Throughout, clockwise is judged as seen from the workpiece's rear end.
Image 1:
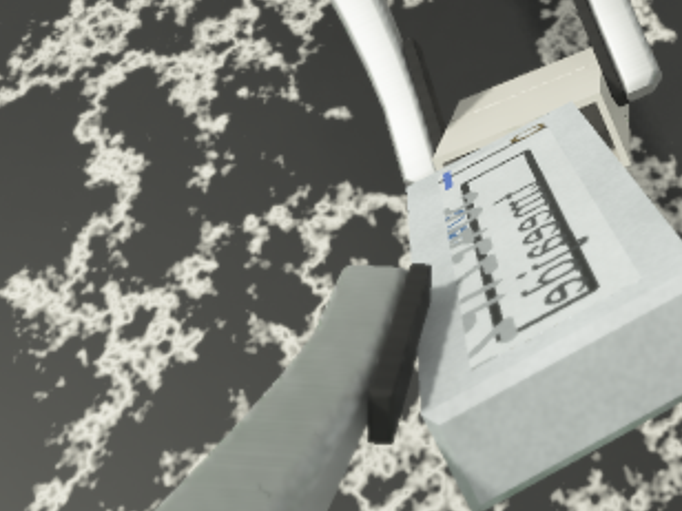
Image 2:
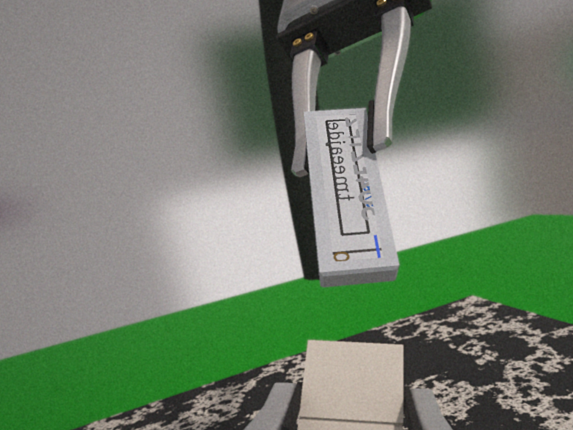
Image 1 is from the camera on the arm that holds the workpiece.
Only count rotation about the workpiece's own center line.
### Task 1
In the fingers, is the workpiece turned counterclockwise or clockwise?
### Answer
counterclockwise
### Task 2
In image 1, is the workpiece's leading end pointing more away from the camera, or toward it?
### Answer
away
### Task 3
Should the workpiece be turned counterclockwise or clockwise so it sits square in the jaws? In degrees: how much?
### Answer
clockwise, 29°
